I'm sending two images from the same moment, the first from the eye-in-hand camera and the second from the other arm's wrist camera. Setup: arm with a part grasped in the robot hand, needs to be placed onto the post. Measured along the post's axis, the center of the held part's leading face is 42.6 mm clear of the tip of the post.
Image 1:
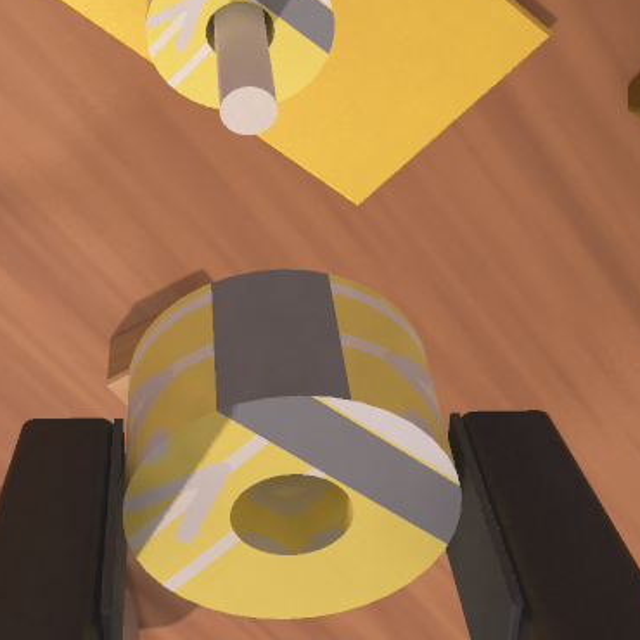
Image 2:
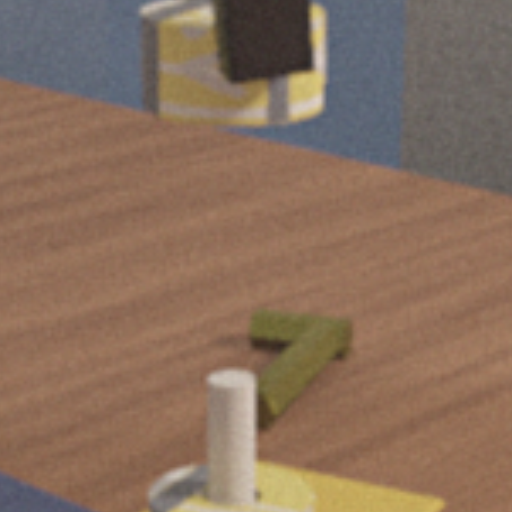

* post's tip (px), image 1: (248, 111)
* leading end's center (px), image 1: (277, 380)
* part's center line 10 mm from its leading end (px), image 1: (287, 476)
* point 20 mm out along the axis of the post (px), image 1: (260, 215)
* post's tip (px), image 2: (232, 378)
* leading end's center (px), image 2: (232, 105)
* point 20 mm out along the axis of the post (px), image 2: (232, 254)
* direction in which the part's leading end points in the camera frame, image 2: [-0.01, 0.91, 0.41]
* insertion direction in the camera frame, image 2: [-0.01, 0.91, 0.41]
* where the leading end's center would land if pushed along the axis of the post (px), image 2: (232, 379)
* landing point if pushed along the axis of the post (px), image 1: (248, 111)
